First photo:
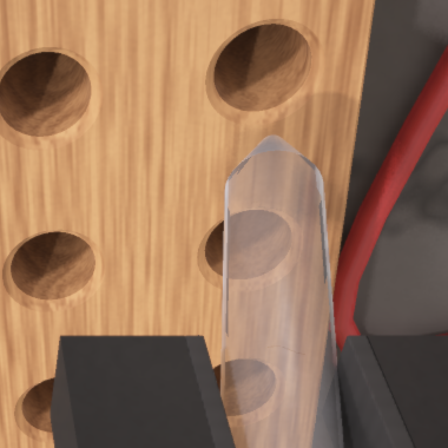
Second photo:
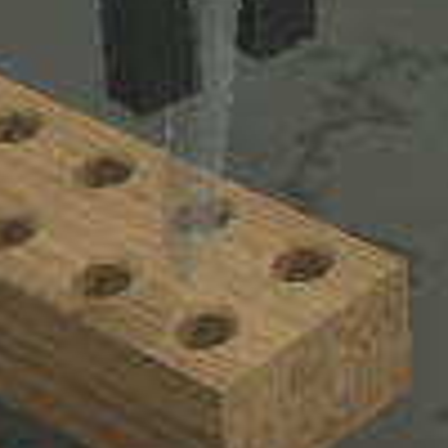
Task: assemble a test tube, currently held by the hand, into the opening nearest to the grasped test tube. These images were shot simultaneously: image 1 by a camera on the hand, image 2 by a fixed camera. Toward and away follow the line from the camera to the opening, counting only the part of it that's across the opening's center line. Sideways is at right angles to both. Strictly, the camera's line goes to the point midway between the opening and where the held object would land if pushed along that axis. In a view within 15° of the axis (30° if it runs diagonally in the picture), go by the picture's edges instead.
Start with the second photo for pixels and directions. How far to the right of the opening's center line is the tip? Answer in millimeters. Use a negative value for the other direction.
-3.4
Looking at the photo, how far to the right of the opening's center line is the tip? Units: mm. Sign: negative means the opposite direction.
-3.4
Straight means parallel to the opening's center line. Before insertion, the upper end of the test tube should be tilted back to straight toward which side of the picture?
Left
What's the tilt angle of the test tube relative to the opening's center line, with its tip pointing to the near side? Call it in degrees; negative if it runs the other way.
8.0
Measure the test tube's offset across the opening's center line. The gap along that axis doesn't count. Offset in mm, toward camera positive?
-4.2 mm
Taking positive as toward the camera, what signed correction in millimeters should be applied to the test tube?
+4.2 mm
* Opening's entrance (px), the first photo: [264, 73]
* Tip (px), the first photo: [272, 144]
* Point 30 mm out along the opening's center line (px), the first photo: [322, 203]
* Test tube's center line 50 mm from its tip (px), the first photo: [279, 412]
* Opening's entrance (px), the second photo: [202, 326]
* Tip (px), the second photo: [182, 280]
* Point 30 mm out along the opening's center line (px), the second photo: [194, 199]
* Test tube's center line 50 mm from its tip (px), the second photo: [204, 46]
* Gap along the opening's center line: 8.5 mm
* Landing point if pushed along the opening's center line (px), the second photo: [184, 315]
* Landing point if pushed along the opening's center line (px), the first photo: [258, 110]
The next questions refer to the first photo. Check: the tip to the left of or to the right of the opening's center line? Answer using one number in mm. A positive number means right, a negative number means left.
-2.6
